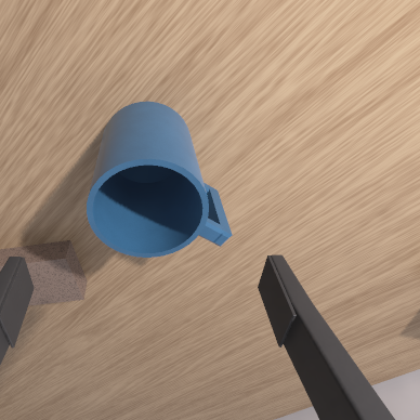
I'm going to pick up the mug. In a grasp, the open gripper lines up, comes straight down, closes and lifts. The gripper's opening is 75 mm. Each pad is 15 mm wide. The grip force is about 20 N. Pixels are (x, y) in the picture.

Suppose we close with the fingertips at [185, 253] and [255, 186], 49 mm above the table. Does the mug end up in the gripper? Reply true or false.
true
